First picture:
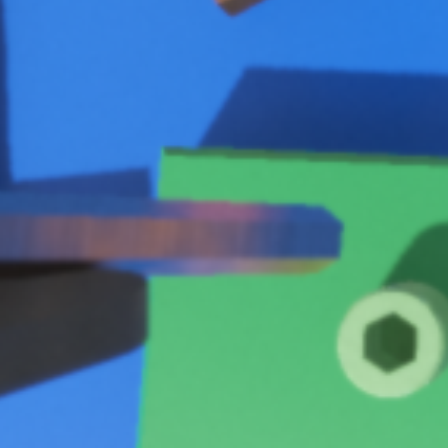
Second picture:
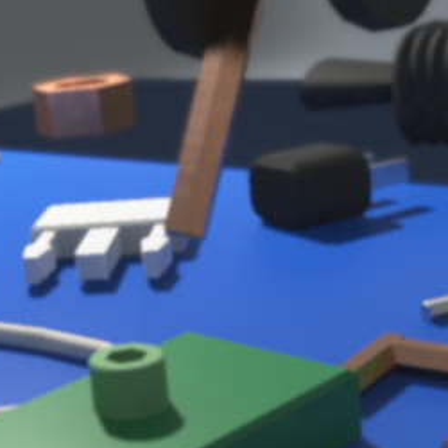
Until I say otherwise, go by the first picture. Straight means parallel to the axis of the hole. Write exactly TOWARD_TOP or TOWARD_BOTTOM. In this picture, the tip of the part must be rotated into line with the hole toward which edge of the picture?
TOWARD_TOP
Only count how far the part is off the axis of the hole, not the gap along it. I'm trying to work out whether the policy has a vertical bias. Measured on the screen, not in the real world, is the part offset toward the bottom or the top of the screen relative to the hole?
Top
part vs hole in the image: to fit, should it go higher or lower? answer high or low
low
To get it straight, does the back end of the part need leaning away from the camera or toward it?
Toward the camera
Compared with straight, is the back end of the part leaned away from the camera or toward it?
Away from the camera
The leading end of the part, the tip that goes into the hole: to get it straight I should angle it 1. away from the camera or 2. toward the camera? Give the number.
1
